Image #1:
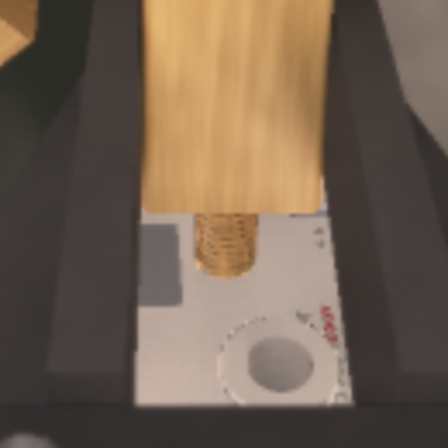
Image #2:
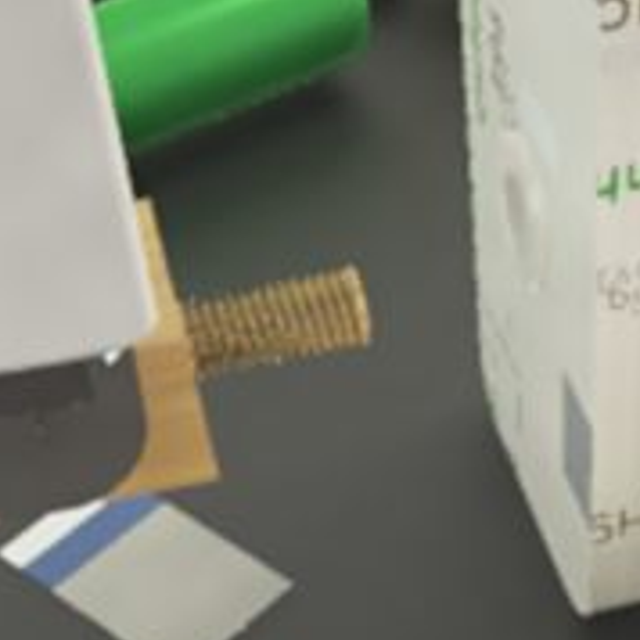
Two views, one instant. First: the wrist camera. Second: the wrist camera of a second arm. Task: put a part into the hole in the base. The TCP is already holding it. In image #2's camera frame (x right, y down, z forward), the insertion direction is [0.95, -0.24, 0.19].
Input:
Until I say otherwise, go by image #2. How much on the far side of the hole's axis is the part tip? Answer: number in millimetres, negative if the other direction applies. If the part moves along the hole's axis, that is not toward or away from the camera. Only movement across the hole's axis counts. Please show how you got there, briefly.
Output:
Image #2: leading end at [361, 305], hole at [516, 212]
Image #1: leading end at [225, 256], hole at [279, 363]
Let g be the gap along the axis, d the offset away from image #2's camera, and s the offset downward in image #2
s ≈ 6.1 mm
In image #2 it looks 17.1 mm out along the axis: 0.98 g + 0.22 d = 17.1
In image #1 it looks -7.7 mm across the axis (right is positive): 0.67 d - 0.74 s = -7.7
Solving: g = 18.5 mm, d = -4.8 mm
So: -4.8
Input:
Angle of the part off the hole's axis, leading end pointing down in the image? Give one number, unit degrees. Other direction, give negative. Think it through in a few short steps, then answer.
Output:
Leading end at [361, 305]
20 mm back along its center line: [162, 346]
If it were straight, that would be at [162, 346]
The difference has a component of 0.0 px down in the image
At about 10.49 px/mm, that's 0.0 / 10.49 = 0.0 mm
Its tail end leans asin(0.0 / 20) = 0° that way
So: 0
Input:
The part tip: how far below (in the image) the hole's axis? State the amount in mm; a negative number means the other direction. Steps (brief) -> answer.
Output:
Leading end at [361, 305], hole at [516, 212]
Gap along the axis ≈ 18.6 mm
Pushed straight in, it lands at [537, 269]
Its miss has a component of 60.5 px down in the image
Scale that way ≈ 9.95 px/mm
Offset = 60.5 / 9.95 = 6.1 mm
So: 6.1
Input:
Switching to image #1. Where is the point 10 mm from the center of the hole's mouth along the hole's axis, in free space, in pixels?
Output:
[282, 312]
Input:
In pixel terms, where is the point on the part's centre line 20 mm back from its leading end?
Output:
[228, 137]
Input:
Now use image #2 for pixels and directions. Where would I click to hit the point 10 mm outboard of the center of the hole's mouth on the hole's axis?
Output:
[423, 230]
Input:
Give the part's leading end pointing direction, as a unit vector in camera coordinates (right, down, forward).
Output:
[0.95, -0.24, 0.19]
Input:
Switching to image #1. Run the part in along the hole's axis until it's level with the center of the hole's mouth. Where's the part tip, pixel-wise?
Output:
[222, 354]
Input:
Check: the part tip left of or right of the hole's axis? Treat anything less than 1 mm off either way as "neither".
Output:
left
